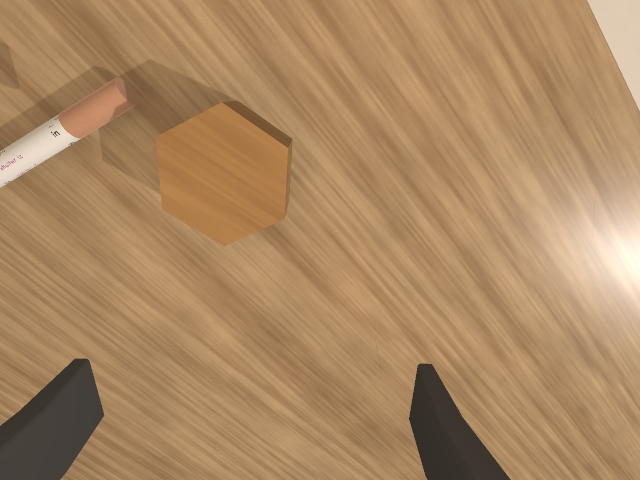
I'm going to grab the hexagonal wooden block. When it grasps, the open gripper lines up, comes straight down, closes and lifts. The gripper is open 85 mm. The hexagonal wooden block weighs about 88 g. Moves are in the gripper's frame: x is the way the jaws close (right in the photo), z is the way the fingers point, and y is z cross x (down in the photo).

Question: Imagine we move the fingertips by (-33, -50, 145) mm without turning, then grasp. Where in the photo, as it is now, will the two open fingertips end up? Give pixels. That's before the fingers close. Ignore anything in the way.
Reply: (161, 133) and (307, 137)

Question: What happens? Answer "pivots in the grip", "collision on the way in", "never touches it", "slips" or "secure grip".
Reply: secure grip

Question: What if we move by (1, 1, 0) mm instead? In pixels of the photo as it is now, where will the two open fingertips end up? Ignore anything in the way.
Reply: (100, 390) and (415, 395)

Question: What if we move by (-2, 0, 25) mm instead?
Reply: (133, 331) and (388, 335)

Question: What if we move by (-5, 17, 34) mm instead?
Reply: (144, 354) and (371, 358)

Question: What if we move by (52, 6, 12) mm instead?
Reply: (293, 375) and (566, 379)

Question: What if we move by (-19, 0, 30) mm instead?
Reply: (89, 322) and (337, 326)
